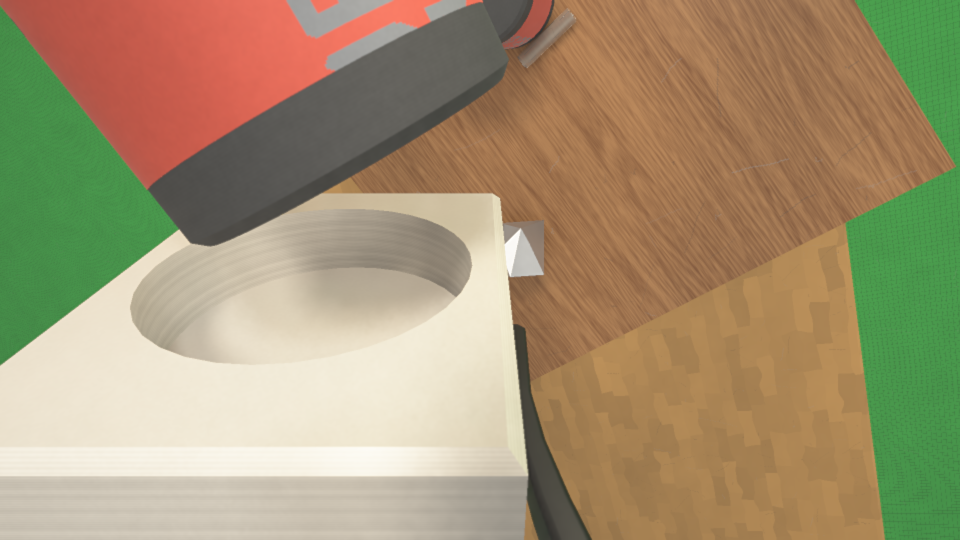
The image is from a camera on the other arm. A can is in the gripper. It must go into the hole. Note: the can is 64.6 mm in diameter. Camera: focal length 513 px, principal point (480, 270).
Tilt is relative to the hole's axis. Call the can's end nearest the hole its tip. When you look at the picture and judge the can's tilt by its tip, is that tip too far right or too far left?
The tip is too far right.
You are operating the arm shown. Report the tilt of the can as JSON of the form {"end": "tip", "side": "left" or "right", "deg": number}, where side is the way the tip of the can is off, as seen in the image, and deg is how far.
{"end": "tip", "side": "right", "deg": 25.1}
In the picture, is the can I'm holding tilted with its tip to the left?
No
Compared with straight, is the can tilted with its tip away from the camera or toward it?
It's tilted with its tip toward the camera.
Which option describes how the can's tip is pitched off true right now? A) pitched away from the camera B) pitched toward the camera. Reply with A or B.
B
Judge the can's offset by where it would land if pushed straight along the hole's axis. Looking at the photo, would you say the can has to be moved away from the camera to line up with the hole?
Yes
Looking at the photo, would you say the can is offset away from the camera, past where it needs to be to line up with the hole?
No
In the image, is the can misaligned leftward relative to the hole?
No
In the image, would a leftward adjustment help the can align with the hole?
Yes
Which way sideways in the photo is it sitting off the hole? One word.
right
